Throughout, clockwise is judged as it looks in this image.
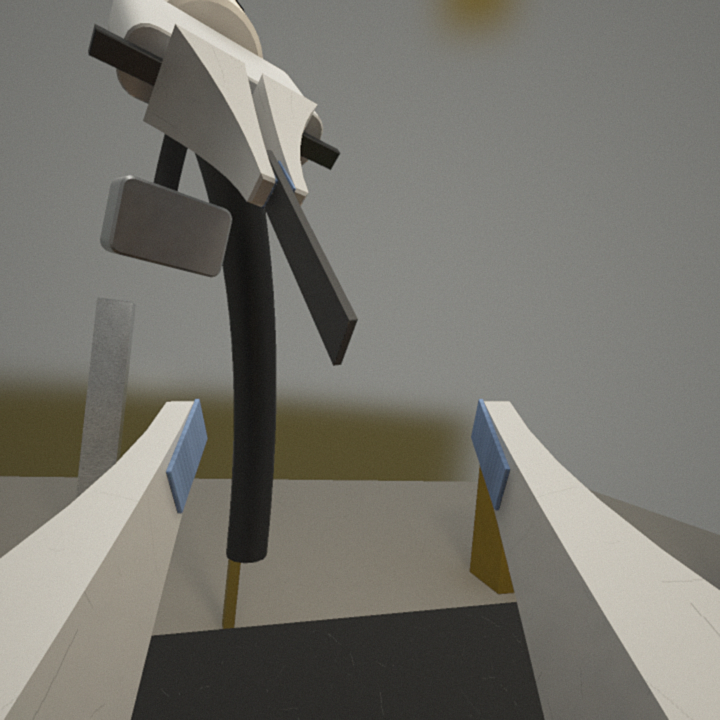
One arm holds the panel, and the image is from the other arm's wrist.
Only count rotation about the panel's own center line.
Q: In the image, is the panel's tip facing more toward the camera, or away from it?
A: Toward
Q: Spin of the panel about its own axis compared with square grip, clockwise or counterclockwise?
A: Counterclockwise
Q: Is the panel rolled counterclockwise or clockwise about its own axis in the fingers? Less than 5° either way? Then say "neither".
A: Counterclockwise
